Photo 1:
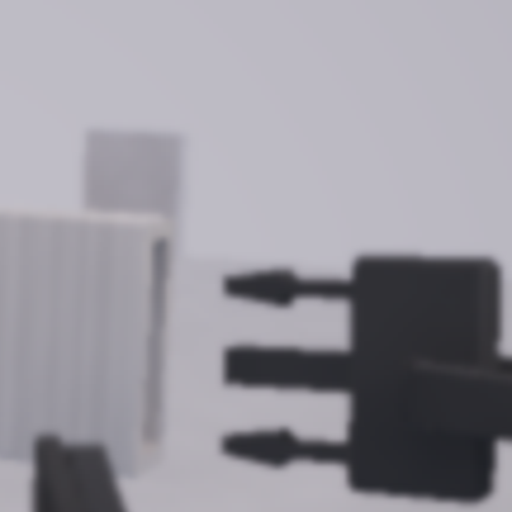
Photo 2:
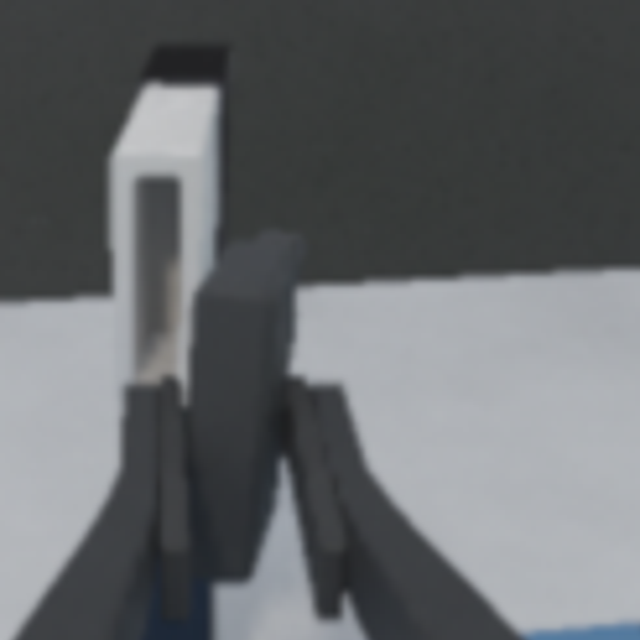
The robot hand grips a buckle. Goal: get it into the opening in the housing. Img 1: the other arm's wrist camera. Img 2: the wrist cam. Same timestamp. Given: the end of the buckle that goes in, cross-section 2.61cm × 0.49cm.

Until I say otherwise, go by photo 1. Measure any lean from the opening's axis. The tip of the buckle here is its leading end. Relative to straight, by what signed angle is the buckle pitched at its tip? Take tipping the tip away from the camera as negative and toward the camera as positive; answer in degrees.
-8°
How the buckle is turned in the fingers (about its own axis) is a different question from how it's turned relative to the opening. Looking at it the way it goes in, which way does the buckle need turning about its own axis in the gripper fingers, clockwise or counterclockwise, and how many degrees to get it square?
3° counterclockwise
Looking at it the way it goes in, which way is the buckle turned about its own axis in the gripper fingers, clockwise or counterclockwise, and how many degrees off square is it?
3° clockwise
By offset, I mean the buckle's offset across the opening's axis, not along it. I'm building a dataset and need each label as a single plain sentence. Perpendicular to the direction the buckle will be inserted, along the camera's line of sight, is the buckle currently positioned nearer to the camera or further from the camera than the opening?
It is positioned further from the camera.
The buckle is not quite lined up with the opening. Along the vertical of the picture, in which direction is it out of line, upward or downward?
Downward
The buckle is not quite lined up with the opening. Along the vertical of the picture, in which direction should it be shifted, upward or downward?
Upward
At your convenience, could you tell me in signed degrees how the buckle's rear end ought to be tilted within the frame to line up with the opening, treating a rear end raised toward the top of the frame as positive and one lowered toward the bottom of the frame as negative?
-3°
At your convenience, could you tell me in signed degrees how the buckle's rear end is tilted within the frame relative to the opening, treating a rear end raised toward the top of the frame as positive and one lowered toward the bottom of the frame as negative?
+3°
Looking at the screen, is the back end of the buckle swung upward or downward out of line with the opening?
upward
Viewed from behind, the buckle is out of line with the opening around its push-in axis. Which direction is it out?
Clockwise
